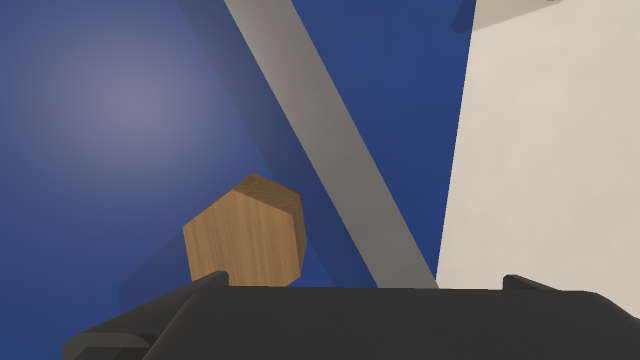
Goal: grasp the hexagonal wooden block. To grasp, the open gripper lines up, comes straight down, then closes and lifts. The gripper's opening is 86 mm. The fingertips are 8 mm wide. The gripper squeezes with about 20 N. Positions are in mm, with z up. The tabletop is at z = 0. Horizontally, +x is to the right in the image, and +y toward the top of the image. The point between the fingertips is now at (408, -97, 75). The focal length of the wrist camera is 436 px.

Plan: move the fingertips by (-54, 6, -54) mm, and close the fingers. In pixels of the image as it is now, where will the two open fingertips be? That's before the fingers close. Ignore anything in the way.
(136, 218) and (331, 220)

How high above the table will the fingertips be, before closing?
21 mm

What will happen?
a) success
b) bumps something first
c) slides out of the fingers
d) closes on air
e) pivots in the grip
a

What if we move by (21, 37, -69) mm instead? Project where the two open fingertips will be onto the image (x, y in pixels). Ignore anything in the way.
(306, 145) and (496, 146)

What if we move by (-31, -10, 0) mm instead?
(135, 308) and (402, 312)

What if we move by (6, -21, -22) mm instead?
(260, 309) and (491, 313)

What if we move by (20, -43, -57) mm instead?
(305, 321) and (493, 324)

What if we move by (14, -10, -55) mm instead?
(291, 254) and (486, 256)

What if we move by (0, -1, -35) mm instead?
(249, 248) and (468, 250)

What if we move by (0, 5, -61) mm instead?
(260, 217) and (451, 218)
